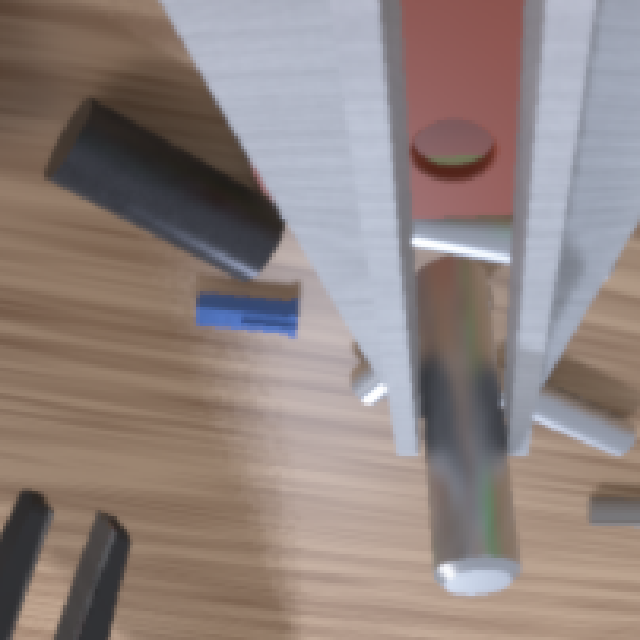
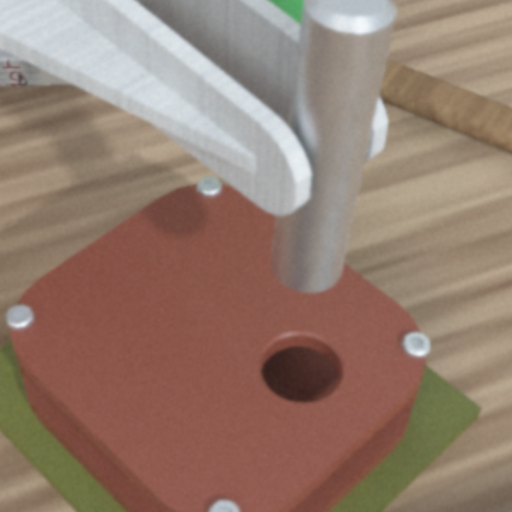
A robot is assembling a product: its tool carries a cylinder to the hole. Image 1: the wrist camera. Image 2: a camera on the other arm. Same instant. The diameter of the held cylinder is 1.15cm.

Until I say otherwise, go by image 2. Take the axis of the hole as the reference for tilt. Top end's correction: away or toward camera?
toward

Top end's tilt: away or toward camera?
away

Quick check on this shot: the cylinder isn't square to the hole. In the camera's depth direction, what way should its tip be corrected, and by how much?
Away from the camera, 3°

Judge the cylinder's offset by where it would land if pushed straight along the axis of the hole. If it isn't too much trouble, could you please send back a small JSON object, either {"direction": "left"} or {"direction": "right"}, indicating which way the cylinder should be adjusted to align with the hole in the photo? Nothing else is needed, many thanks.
{"direction": "right"}

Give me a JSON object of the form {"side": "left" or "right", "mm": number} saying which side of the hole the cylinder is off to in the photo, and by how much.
{"side": "left", "mm": 1.0}

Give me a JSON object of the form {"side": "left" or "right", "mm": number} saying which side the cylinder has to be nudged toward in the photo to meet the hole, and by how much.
{"side": "right", "mm": 1.0}

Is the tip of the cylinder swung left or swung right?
It's swung left.

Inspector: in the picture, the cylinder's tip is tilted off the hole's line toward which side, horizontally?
Left
